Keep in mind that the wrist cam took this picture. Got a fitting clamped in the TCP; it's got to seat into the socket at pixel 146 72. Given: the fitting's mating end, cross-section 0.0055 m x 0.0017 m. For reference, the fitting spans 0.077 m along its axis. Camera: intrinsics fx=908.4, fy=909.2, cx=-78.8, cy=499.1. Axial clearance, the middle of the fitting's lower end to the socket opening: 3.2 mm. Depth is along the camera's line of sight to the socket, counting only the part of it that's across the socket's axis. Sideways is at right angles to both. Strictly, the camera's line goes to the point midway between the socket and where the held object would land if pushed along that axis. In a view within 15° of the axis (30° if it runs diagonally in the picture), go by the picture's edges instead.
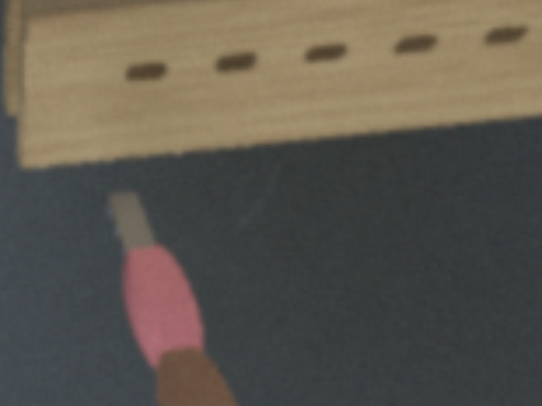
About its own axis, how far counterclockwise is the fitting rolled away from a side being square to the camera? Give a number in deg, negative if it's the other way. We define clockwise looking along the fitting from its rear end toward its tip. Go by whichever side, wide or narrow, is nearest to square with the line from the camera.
-22
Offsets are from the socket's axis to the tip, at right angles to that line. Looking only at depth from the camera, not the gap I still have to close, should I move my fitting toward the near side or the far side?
Toward the near side.
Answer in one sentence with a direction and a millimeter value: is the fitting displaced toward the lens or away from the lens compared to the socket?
It is displaced 16.2 mm away from the lens.
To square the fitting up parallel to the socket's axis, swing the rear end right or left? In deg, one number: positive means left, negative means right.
0
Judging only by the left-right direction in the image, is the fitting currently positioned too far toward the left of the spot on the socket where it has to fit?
Yes
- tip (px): (121, 197)
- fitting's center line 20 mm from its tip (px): (150, 278)
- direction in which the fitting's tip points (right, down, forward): [-0.08, -0.80, 0.60]
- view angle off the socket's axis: 33°
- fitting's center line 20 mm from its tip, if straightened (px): (150, 278)
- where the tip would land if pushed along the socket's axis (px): (117, 186)
